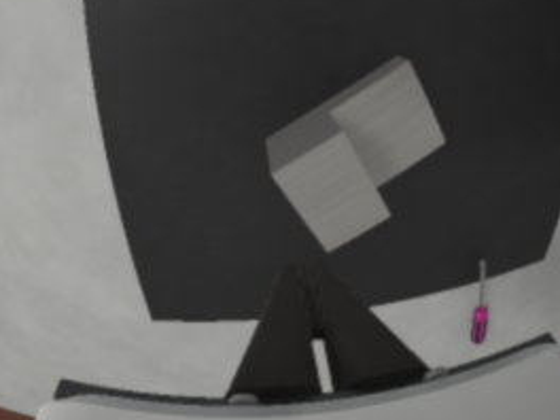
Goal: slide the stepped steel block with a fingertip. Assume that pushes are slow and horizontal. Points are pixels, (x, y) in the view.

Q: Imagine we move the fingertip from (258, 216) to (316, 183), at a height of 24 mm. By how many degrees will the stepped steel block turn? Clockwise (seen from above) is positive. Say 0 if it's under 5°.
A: 0
